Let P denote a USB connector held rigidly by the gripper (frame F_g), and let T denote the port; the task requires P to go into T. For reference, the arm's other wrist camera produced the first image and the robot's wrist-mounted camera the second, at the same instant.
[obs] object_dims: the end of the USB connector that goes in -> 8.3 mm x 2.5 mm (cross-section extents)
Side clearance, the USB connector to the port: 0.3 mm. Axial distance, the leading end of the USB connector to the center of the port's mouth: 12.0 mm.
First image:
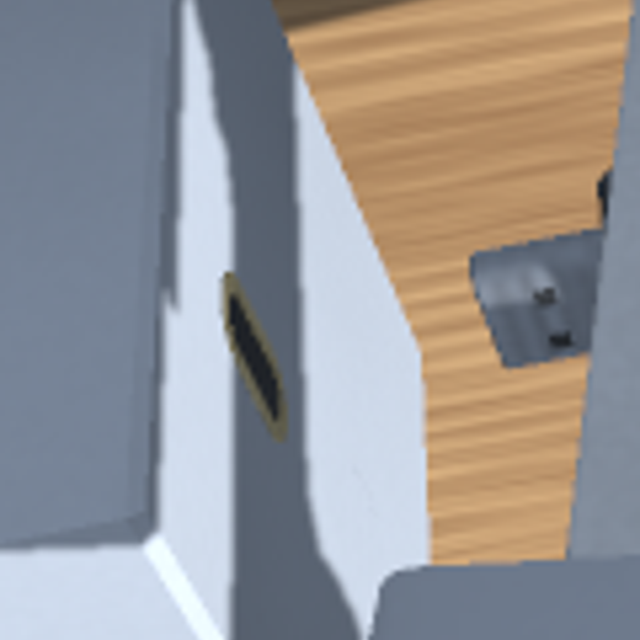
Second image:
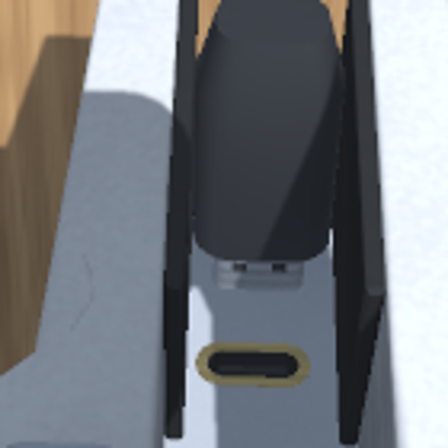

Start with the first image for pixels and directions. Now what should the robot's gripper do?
It's lined up and straight, so push it straight in.
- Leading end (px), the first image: (487, 312)
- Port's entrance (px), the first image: (254, 358)
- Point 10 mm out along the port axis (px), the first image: (448, 319)
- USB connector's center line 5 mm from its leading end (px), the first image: (583, 293)
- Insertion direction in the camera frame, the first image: [-0.98, 0.20, 0.01]
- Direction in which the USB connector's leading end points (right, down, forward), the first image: [-0.98, 0.20, 0.01]
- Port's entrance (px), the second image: (252, 364)
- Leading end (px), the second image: (257, 281)
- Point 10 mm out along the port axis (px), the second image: (257, 295)
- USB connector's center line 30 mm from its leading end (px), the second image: (272, 31)
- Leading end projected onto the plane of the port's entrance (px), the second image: (253, 364)
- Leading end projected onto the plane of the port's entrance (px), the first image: (254, 359)
